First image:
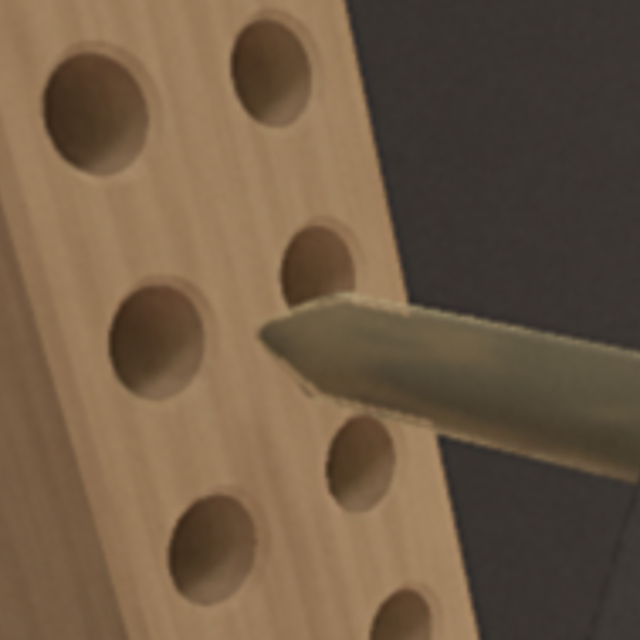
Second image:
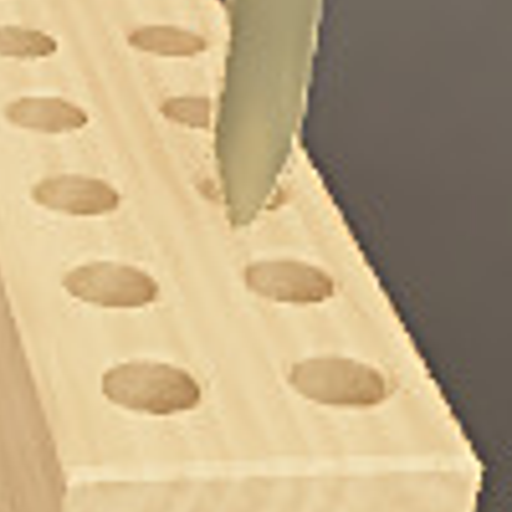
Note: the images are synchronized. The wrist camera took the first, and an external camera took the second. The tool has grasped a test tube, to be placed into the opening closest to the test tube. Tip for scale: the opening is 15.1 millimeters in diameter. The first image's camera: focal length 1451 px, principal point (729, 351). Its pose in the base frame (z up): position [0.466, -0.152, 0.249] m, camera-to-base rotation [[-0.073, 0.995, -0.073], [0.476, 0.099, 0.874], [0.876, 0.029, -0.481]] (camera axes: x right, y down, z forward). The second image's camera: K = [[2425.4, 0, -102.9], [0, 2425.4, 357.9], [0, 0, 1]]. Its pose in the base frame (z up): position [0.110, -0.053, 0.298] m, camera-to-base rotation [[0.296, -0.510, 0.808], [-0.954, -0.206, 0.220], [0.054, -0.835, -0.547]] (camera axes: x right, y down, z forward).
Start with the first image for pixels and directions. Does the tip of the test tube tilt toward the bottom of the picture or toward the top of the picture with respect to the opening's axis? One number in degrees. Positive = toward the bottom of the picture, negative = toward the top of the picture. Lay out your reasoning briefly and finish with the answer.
Tip at (264, 331)
50 mm back along its center line: (573, 403)
If it were straight, that would be at (579, 341)
The difference has a component of 61.5 px toward the bottom of the picture
At about 8.69 px/mm, that's 61.5 / 8.69 = 7.1 mm
Its tail end leans asin(7.1 / 50) = 8° that way, so its tip points toward the top of the picture
So: -8
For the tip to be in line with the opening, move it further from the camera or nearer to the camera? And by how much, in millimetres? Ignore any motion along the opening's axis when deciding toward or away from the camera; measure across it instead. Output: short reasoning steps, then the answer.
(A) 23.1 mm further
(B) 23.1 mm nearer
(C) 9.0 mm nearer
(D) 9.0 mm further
The first image: tip at (264, 331), opening at (165, 342)
The second image: tip at (239, 229), opening at (288, 274)
Let g be the gap along the axis, d the offset away from the first image's camera, and s the offset downward in the first image
s ≈ -1.9 mm
In the first image it looks 12.0 mm out along the axis: 0.64 g + 0.77 d + 0.01 s = 12.0
In the second image it looks 5.9 mm out along the axis: 0.86 g + 0.5 s = 5.9
Solving: g = 8.0 mm, d = 9.0 mm
So: C
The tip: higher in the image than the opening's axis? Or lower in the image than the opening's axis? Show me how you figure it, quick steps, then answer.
Tip at (264, 331), opening at (165, 342)
Gap along the axis ≈ 7.9 mm
Pushed straight in, it lands at (221, 330)
Its miss has a component of 14.1 px toward the top of the picture
Scale that way ≈ 7.6 px/mm
Offset = 14.1 / 7.6 = 1.9 mm
So: higher
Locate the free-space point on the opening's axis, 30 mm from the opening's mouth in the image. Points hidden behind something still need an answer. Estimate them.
(340, 349)
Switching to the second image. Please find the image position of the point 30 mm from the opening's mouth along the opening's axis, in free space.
(316, 111)
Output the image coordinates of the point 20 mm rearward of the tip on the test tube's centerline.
(257, 113)
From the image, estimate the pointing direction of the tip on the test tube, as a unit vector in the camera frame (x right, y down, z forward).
[-0.08, 0.90, 0.43]
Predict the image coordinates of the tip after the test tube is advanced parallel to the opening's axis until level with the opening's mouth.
(232, 271)
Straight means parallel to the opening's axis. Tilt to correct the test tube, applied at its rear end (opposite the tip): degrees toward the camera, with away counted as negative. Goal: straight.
8°
